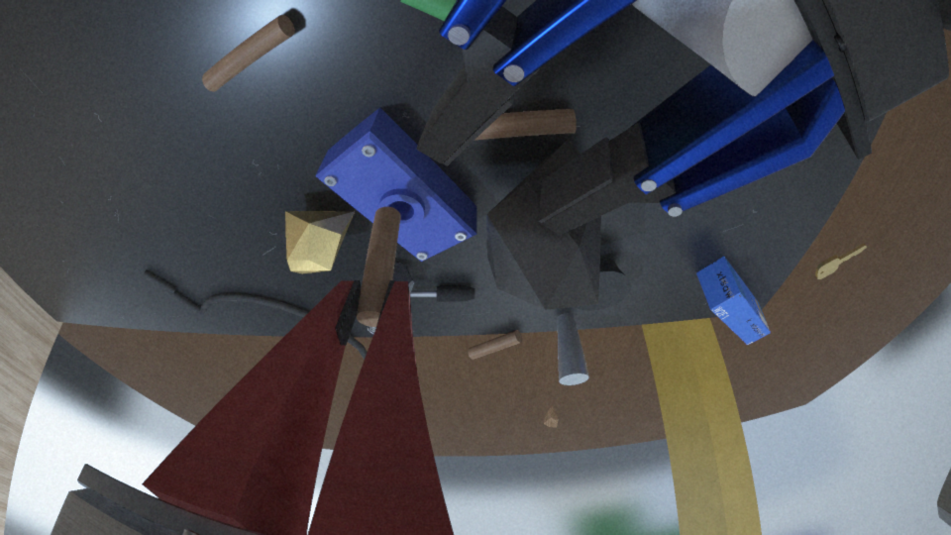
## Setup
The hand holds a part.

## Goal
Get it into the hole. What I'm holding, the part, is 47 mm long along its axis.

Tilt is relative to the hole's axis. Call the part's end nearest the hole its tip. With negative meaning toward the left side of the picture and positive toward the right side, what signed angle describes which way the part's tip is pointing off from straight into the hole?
-2°

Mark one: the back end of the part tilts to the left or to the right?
right

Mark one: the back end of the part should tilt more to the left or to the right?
left

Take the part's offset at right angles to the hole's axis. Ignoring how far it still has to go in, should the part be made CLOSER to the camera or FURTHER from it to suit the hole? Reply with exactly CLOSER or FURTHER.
FURTHER

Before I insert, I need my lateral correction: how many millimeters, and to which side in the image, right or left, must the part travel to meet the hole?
5.0 mm, right
